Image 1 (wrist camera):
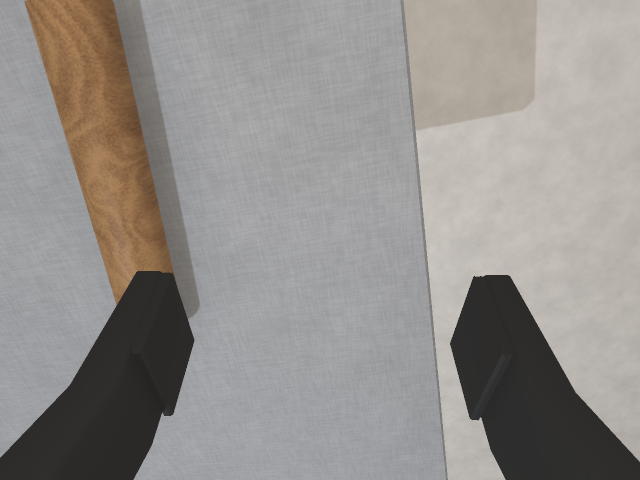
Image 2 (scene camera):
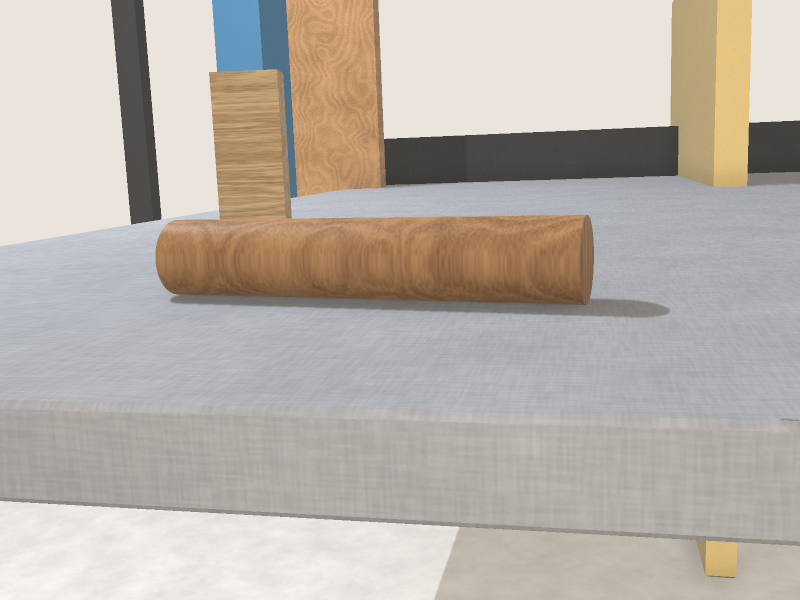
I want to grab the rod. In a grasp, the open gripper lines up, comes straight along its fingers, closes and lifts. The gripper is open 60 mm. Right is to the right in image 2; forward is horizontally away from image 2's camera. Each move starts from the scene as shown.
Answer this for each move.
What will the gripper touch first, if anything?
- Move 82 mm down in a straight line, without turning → Nothing
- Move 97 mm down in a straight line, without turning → Nothing
